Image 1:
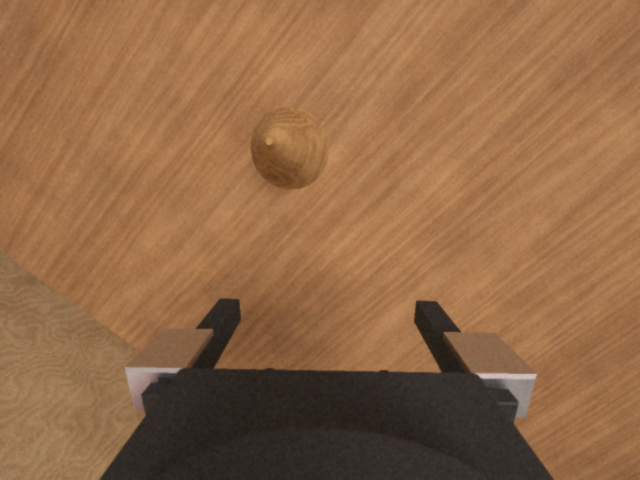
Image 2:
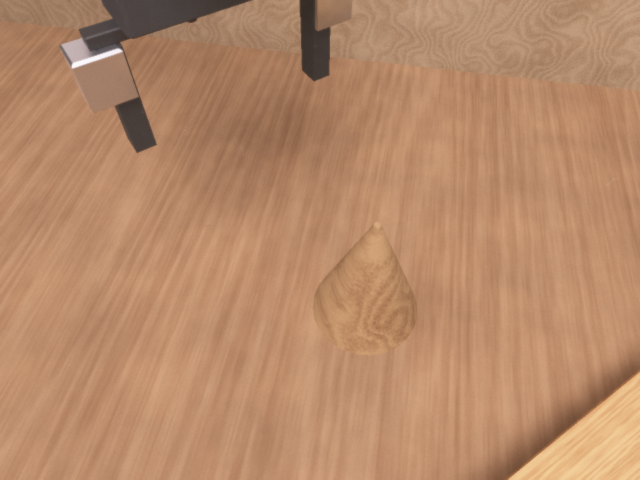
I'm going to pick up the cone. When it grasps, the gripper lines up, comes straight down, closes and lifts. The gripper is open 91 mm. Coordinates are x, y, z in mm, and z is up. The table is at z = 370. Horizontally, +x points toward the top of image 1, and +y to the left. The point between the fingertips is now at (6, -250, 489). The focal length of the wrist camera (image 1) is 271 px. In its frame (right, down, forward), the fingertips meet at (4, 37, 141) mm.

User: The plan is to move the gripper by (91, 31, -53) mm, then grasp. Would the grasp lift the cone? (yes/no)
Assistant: yes
